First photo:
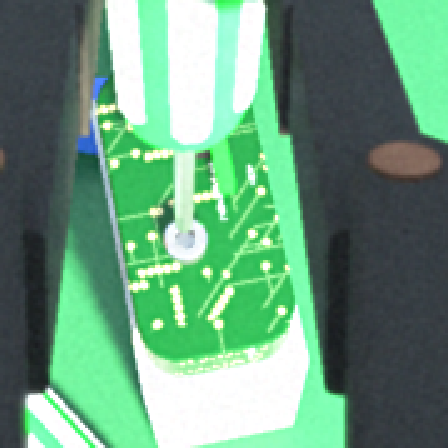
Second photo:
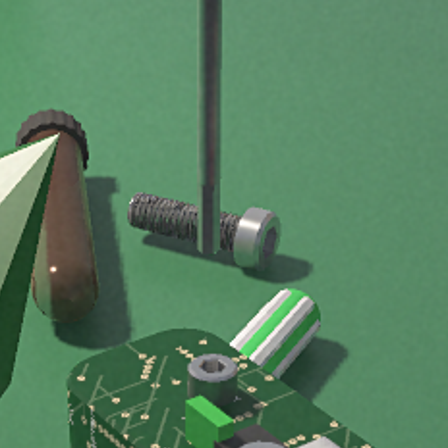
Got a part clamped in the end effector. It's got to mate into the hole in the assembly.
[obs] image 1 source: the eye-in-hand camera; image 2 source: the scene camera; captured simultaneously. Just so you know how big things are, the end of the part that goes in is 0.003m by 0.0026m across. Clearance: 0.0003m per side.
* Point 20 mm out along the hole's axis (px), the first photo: [182, 208]
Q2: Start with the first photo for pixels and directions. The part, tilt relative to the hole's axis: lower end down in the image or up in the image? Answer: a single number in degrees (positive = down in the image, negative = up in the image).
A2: 0
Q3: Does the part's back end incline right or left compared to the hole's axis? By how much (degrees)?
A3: Right, 1°
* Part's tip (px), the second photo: [208, 250]
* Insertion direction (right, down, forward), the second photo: [0.01, 0.77, 0.64]
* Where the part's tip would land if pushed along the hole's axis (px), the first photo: [186, 248]
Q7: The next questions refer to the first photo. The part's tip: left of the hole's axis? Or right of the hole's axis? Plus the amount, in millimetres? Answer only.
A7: Right, 0.2 mm
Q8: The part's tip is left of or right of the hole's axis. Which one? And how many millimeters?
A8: Right, 0.2 mm
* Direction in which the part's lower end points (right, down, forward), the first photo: [0.01, 0.38, 0.92]
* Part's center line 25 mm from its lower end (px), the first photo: [183, 182]
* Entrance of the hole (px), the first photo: [185, 237]
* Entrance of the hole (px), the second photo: [213, 365]
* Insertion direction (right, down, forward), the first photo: [0.03, 0.38, 0.93]
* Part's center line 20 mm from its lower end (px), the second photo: [209, 106]
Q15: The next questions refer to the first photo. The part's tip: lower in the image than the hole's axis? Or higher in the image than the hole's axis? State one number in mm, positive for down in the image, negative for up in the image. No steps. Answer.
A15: 1.8
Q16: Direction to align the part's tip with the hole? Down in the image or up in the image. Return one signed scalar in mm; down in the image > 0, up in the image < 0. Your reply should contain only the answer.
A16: -1.8
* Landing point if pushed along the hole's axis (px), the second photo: [206, 359]
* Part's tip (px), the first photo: [184, 224]
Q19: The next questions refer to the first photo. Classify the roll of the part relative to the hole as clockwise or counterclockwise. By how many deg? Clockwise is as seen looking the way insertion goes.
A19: Unclear from this view: probably between 34° clockwise and 1° clockwise. A closer look or another angle would help.
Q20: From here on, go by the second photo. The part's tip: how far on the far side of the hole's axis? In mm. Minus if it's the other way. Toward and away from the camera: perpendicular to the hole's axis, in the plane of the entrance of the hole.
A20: 1.6
